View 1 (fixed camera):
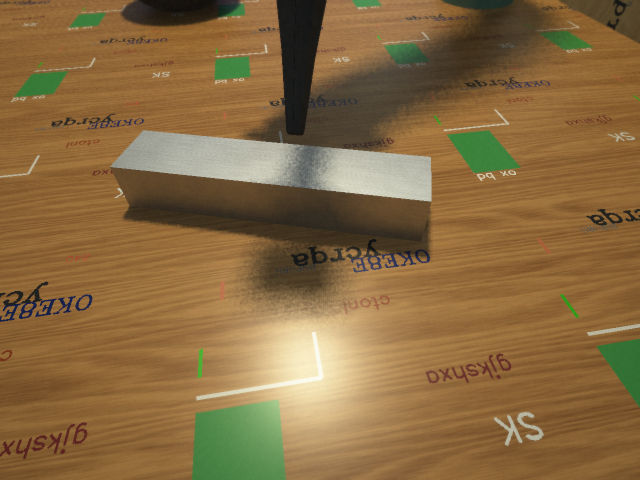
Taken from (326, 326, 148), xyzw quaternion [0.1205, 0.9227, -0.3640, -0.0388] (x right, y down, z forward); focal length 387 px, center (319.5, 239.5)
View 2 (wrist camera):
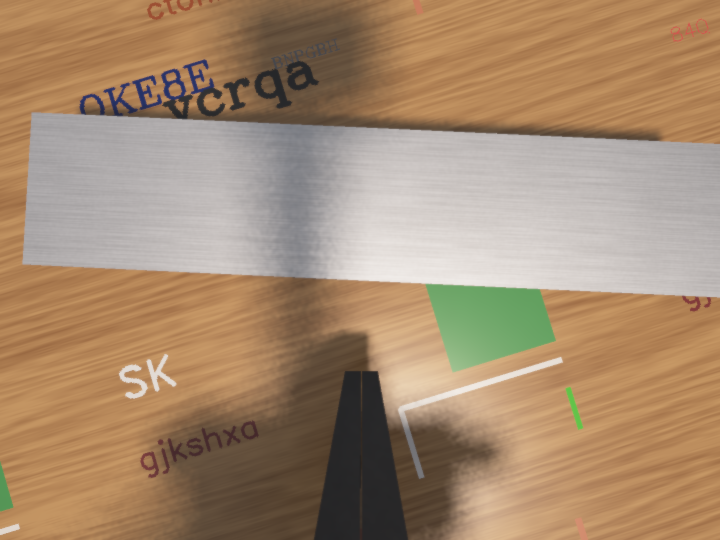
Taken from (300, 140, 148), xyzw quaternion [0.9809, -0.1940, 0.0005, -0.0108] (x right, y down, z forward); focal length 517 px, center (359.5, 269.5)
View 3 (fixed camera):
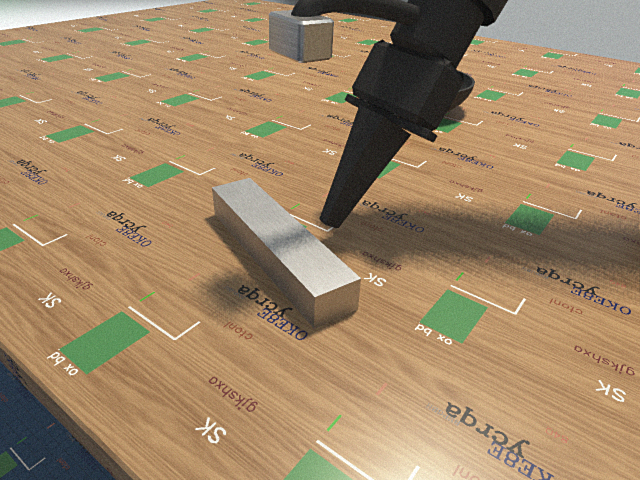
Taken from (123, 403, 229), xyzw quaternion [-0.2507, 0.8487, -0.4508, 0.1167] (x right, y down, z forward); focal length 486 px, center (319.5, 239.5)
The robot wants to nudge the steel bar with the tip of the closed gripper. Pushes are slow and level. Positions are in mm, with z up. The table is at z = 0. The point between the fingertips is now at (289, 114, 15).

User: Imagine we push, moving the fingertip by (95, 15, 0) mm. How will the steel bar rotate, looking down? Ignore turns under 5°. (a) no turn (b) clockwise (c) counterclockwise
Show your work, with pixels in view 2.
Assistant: The push goes from (361, 391) to (680, 197).
In view 2, it goes mostly right.
The center of mass is at (375, 212).
The push's line passes below the center of mass.
Pushing right, below the center of mass, turns it counterclockwise.
Answer: c
